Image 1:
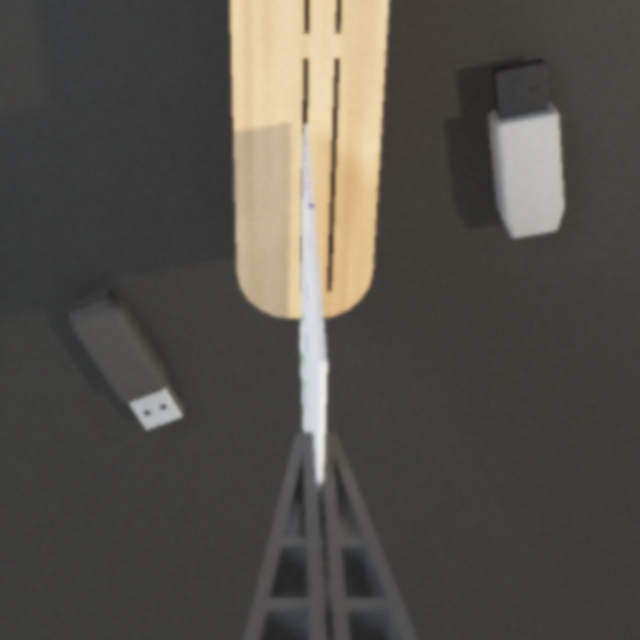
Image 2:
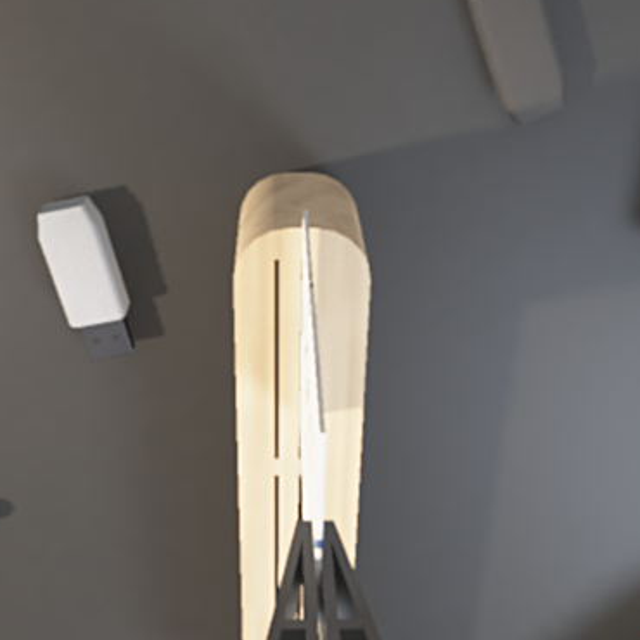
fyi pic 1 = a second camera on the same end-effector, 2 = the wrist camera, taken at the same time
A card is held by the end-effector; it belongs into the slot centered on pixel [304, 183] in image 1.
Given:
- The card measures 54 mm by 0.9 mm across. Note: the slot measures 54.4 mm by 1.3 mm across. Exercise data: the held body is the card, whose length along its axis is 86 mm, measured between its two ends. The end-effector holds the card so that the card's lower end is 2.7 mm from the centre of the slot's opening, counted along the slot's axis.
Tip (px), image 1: (303, 241)
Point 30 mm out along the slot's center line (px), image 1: (308, 248)
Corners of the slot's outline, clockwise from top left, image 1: (303, 63), (309, 63), (305, 288), (299, 288)
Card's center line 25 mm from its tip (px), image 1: (306, 299)
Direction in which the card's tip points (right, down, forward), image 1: [0.00, -0.52, 0.85]
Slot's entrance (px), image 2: (302, 365)
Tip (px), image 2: (303, 323)
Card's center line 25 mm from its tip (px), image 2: (306, 378)
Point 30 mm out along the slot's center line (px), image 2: (306, 435)
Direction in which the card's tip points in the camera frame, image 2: [0.00, -0.52, 0.85]
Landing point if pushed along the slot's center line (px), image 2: (303, 318)
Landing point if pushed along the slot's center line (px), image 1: (303, 235)

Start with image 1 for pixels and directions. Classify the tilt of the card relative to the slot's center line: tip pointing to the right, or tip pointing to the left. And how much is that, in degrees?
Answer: 0 degrees

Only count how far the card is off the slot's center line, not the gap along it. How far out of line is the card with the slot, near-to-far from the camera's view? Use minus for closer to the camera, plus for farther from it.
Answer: +13 mm

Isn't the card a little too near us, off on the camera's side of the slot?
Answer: No
